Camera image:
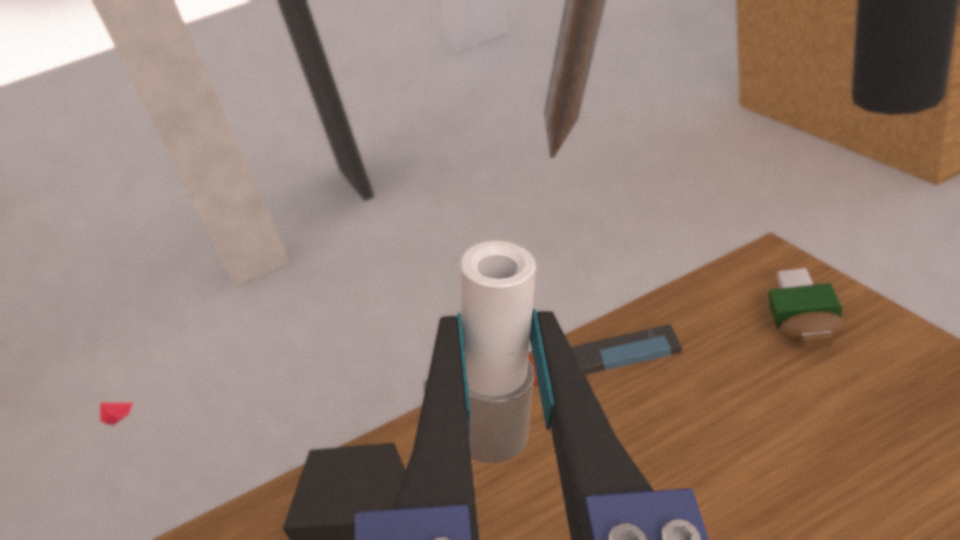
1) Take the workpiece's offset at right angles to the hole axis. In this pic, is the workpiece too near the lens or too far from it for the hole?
Too near
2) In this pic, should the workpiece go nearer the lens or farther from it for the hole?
Farther
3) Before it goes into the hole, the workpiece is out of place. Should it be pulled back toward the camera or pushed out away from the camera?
Pushed out
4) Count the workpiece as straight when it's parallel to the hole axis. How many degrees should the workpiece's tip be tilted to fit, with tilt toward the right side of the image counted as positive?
5°
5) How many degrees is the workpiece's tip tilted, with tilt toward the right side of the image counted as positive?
-5°
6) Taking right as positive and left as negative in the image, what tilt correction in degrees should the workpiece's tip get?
5°
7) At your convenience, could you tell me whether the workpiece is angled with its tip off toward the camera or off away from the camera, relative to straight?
Away
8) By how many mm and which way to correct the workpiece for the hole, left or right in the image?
8.1 mm left
